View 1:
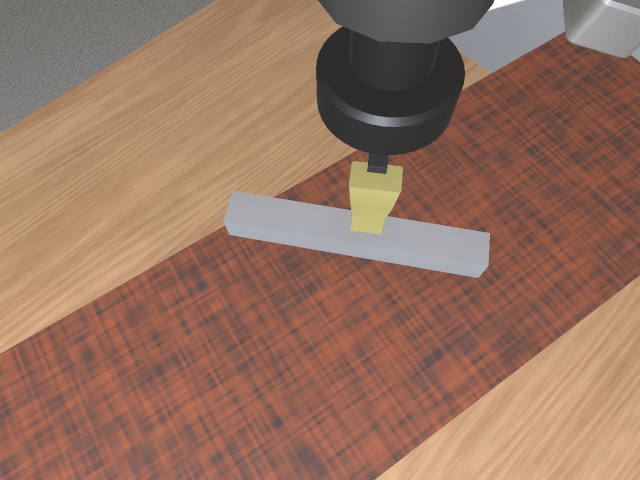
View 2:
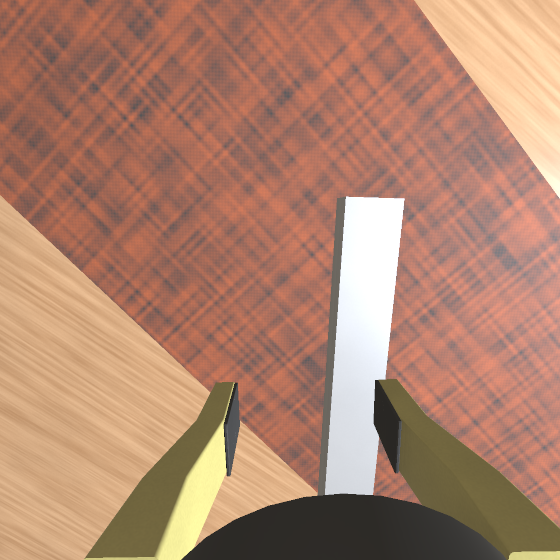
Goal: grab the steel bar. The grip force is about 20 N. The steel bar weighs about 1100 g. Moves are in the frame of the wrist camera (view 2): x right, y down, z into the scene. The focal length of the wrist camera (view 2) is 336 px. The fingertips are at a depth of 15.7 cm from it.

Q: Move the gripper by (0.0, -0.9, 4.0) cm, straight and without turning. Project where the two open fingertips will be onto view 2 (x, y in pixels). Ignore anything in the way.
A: (247, 364) and (355, 362)

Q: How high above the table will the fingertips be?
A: 0.4 cm

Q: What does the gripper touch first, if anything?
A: The steel bar

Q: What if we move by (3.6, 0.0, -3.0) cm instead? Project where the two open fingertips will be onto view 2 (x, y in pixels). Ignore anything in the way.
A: (325, 432) and (492, 430)
